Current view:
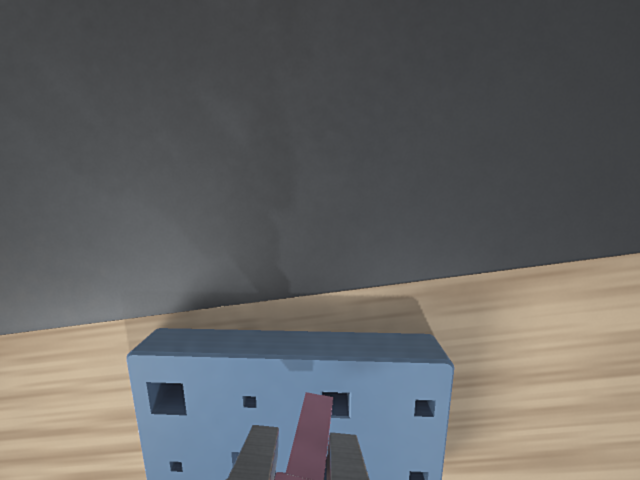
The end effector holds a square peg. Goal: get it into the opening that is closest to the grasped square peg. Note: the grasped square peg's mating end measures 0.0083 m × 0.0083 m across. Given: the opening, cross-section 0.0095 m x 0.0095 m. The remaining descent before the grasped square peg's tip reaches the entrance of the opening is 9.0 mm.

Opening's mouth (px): x=335, y=405
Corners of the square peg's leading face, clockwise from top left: x=305, y=392, x=333, y=397, x=330, y=420, x=303, y=415
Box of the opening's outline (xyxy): [321, 392, 349, 417]
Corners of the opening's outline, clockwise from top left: x=321, y=392, x=349, y=393, x=349, y=417, x=321, y=416
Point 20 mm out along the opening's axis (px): x=338, y=465
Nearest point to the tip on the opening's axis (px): x=336, y=428
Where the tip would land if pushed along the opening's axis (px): x=319, y=384
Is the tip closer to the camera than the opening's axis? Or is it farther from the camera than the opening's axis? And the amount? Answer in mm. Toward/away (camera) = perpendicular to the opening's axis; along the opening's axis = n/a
8.0 mm closer
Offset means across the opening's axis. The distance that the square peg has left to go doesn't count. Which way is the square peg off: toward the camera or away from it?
Toward the camera, 8.0 mm.
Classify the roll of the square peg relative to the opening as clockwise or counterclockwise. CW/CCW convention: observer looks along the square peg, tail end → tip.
Clockwise
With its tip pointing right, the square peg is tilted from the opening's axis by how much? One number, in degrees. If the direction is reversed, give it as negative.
6
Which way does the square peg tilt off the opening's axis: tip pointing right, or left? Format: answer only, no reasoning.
Right
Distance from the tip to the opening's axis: 9.7 mm
